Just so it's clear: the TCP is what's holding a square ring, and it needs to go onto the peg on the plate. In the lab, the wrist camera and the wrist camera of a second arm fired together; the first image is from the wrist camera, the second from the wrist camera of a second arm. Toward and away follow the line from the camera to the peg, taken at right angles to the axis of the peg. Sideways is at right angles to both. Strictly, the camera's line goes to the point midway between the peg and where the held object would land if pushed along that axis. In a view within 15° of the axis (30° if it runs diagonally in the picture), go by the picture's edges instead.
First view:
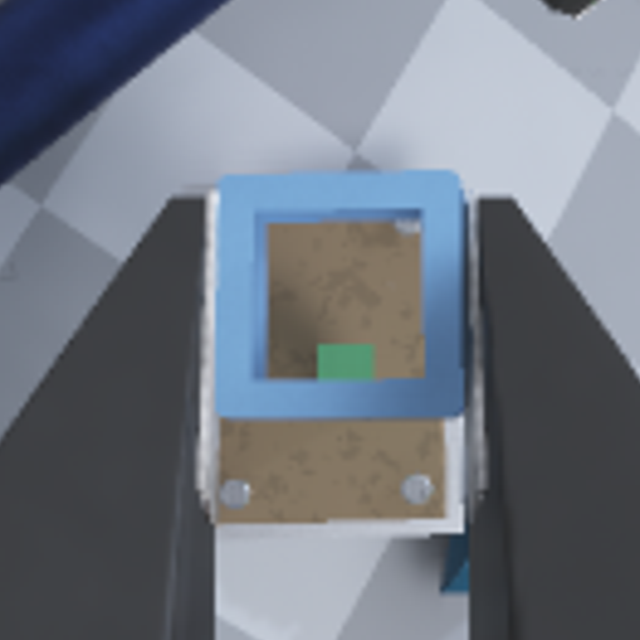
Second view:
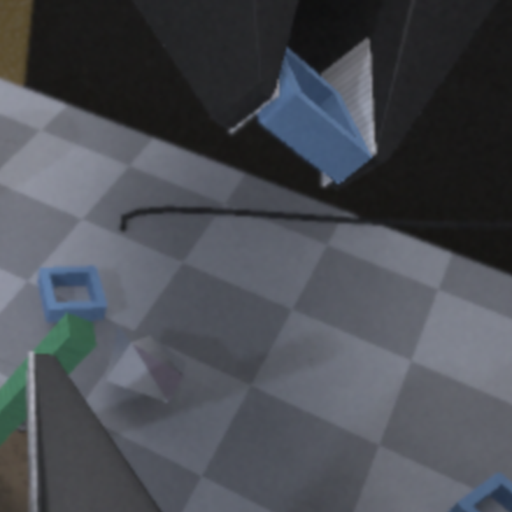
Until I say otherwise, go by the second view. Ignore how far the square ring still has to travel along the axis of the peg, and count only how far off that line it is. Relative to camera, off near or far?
Near
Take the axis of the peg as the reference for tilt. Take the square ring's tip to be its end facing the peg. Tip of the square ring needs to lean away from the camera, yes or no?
Yes
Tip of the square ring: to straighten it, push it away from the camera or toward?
Away
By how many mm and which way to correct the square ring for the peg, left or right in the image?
1.8 mm left
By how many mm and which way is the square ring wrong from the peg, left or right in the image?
1.8 mm right
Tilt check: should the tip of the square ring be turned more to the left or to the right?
right
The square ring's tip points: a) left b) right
a
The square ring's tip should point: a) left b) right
b
